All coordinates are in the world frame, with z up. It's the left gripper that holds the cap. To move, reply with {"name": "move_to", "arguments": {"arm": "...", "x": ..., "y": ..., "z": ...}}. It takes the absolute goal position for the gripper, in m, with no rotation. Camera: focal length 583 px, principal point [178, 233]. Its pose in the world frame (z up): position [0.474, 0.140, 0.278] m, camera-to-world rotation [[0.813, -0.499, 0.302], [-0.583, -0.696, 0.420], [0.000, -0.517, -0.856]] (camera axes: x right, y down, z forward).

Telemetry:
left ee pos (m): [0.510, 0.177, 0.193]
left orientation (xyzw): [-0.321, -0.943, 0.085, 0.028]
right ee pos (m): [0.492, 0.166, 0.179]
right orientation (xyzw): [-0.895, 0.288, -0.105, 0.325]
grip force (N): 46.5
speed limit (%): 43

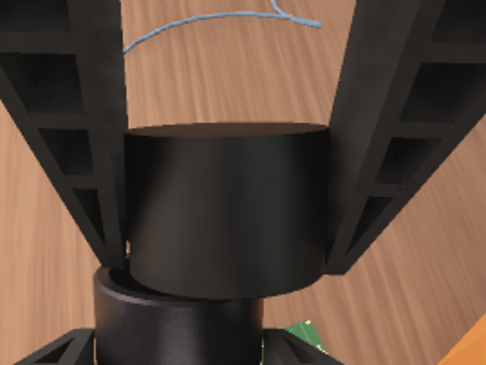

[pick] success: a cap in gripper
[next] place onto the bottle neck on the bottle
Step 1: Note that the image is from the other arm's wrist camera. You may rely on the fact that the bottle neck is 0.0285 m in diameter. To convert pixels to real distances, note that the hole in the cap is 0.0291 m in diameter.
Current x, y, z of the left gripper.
[0.510, 0.177, 0.193]
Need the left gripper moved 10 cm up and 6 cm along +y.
{"name": "move_to", "arguments": {"arm": "left", "x": 0.510, "y": 0.237, "z": 0.293}}
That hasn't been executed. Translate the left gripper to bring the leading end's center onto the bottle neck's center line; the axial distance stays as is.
{"name": "move_to", "arguments": {"arm": "left", "x": 0.504, "y": 0.182, "z": 0.193}}
